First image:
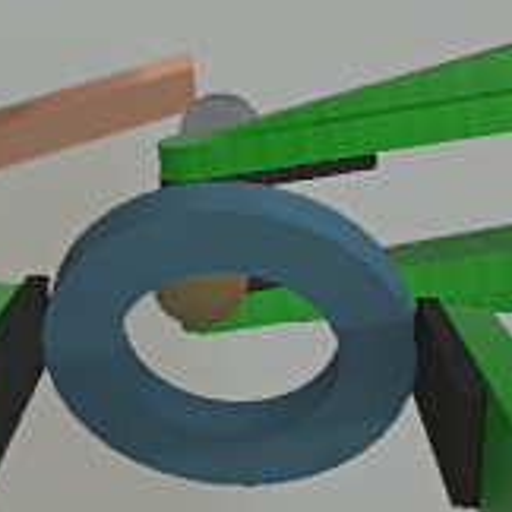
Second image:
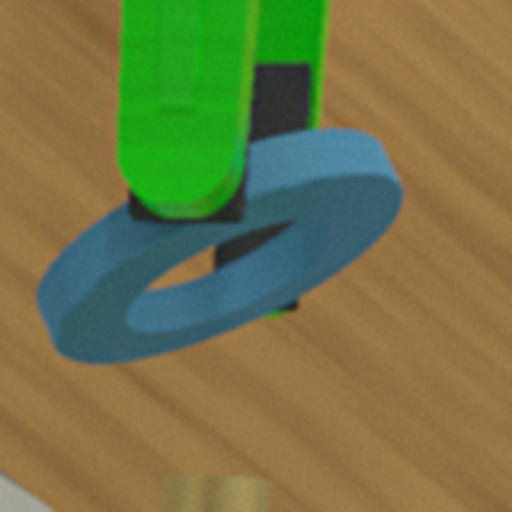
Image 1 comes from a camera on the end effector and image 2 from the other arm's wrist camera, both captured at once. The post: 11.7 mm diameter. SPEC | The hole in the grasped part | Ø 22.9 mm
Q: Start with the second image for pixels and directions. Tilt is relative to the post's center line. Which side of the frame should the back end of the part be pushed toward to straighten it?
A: Right
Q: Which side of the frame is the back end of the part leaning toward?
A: Left
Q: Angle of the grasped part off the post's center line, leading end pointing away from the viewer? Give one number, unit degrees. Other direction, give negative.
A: -7.4
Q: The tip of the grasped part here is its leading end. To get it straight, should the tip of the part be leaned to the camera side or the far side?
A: Lean it 7.4° to the far side.
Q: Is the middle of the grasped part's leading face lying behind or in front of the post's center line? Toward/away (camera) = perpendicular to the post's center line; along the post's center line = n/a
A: In front
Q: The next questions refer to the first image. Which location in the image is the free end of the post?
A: (199, 278)
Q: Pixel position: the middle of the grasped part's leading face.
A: (231, 323)
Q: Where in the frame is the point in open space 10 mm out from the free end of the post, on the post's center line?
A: (195, 301)
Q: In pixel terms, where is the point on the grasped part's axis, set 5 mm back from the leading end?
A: (227, 358)
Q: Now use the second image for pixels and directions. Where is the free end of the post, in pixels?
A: (220, 479)
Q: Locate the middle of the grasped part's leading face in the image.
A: (231, 278)
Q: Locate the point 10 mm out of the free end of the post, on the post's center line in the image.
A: (225, 381)
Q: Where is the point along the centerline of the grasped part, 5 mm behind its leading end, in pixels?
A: (211, 235)
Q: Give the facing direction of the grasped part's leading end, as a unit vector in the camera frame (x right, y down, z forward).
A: [0.39, 0.89, -0.25]
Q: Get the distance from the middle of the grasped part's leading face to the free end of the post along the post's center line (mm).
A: 20.0 mm
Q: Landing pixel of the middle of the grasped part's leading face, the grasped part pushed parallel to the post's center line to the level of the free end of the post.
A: (219, 476)
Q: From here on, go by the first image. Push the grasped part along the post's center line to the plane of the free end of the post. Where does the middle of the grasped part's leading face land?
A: (233, 275)
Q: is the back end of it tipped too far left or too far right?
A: left
